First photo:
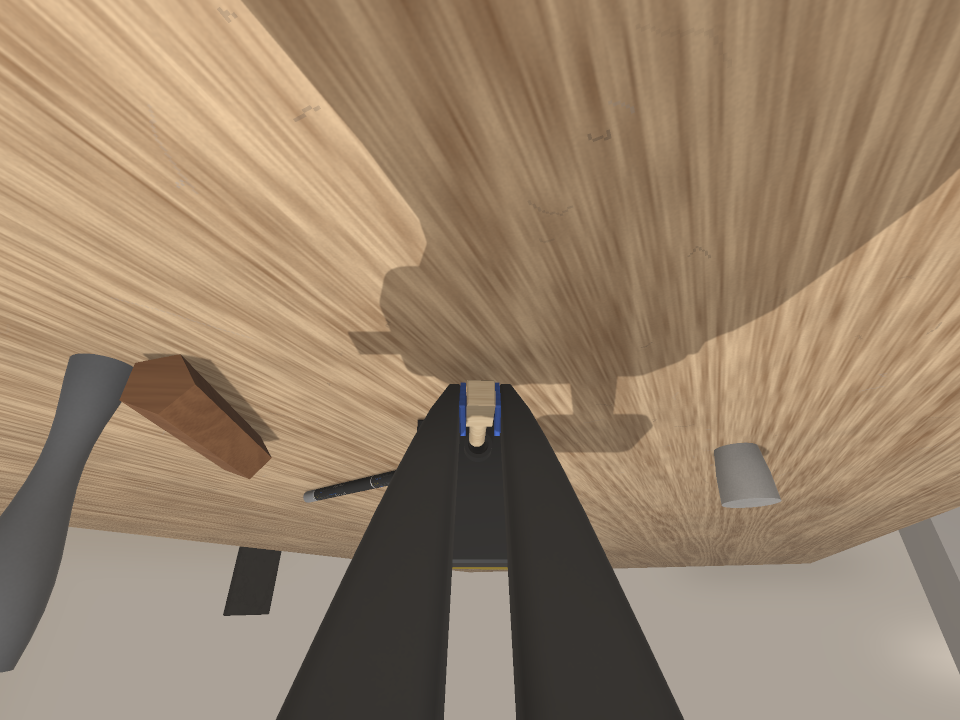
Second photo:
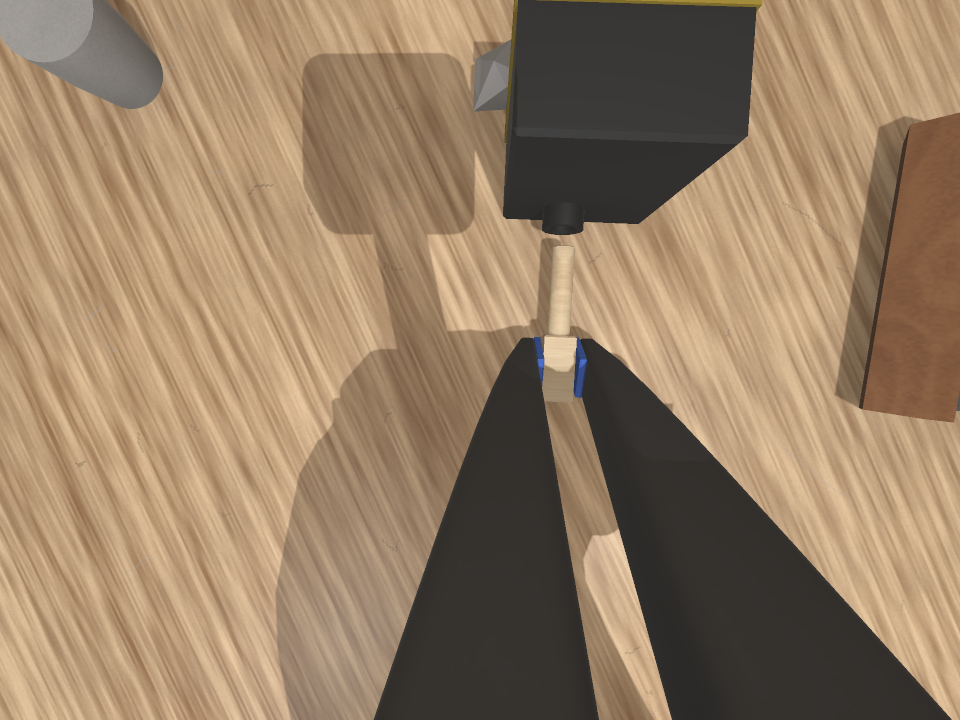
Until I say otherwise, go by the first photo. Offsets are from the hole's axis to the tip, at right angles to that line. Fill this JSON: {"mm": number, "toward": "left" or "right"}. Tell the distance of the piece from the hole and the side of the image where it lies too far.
{"mm": 1, "toward": "left"}
